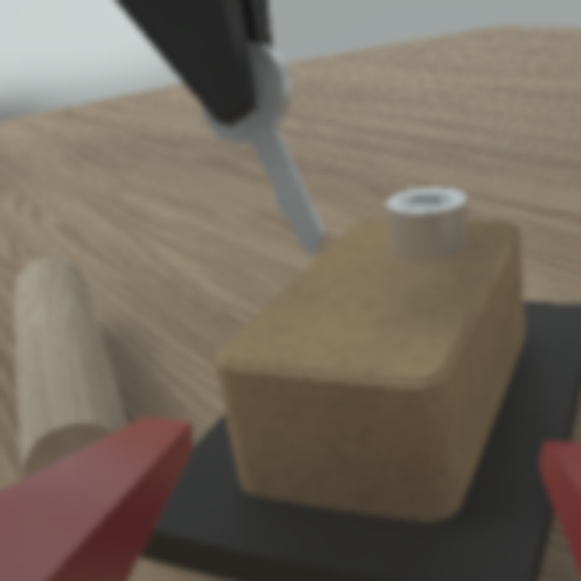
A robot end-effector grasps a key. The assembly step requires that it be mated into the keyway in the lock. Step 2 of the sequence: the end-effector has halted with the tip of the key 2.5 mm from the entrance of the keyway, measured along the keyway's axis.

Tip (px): [316, 252]
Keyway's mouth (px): [426, 199]
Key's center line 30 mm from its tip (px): [258, 123]
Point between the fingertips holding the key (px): [250, 118]
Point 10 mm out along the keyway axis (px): [423, 160]
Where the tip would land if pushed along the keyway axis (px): [318, 264]
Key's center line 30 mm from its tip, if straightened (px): [299, 106]
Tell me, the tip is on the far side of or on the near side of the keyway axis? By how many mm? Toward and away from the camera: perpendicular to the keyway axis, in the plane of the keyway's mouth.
Unclear from this view: somewhere between 42 mm to the near side and 30 mm to the near side. A closer look or another angle would help.
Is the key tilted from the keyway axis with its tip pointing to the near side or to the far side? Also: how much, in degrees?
Near side, 29°
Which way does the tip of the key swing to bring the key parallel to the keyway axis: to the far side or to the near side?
Far side
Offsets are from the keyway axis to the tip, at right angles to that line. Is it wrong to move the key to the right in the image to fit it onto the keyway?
No
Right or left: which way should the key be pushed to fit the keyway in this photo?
It should be pushed to the right.
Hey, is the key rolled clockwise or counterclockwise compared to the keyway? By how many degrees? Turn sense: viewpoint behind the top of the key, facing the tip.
Can't tell exactly from this view: probably between 29° clockwise and 20° counterclockwise. A closer look or another angle would help.
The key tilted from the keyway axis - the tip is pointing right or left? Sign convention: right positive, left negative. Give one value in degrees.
20
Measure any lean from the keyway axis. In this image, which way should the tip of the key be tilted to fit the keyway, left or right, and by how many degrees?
Left, 20 degrees
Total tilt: 35°
